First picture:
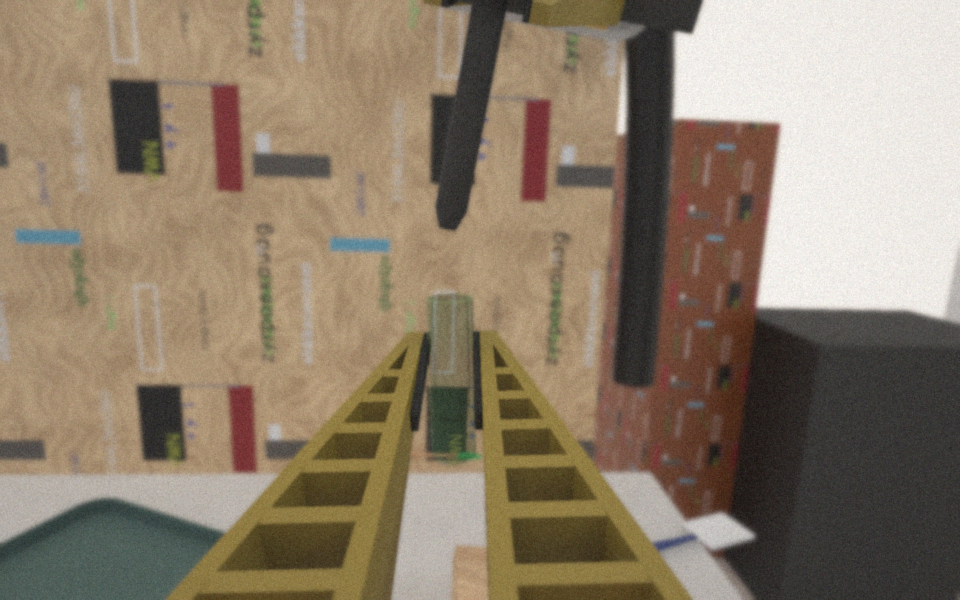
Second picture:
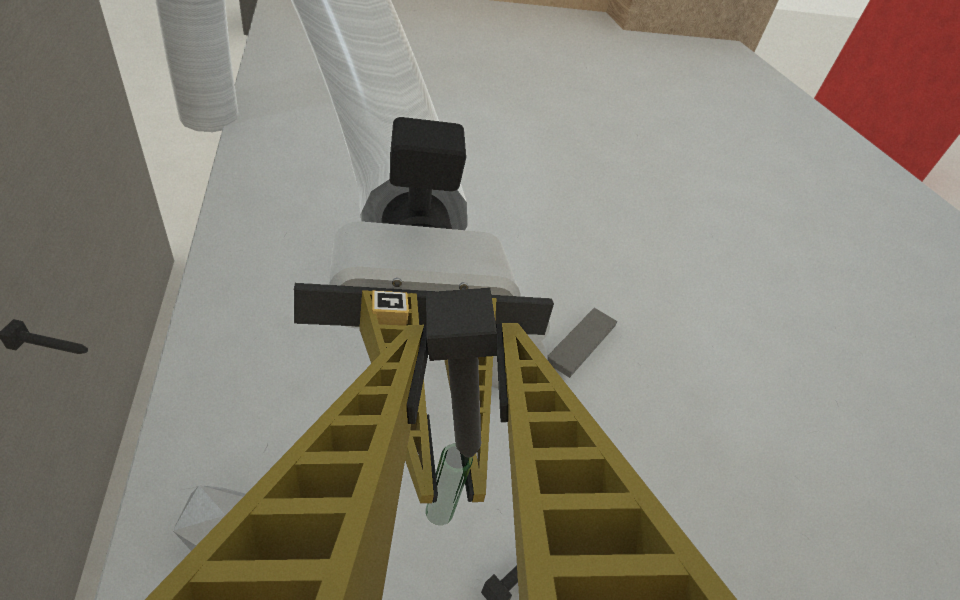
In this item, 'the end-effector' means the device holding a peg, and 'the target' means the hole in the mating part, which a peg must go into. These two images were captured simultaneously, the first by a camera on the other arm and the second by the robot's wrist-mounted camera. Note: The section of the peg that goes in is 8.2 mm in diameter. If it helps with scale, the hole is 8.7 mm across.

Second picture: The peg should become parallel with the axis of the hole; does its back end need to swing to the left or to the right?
right

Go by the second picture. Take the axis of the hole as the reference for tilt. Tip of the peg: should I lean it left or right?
Left.

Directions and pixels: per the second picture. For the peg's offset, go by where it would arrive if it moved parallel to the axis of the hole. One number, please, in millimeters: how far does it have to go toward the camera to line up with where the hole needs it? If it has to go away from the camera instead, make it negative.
-6.9 mm

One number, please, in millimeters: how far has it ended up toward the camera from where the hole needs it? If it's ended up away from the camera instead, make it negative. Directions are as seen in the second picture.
+6.9 mm
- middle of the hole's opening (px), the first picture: x=449, y=297
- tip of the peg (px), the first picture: x=447, y=228
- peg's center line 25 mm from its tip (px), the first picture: x=466, y=127
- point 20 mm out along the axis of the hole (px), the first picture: x=447, y=214
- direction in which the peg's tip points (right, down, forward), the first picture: [-0.20, 0.95, 0.23]
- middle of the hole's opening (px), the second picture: x=457, y=457
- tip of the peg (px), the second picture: x=468, y=451
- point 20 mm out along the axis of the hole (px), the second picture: x=467, y=424
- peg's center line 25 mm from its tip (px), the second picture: x=465, y=403
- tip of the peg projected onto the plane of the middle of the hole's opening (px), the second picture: x=460, y=476
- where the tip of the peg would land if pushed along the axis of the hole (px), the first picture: x=449, y=291
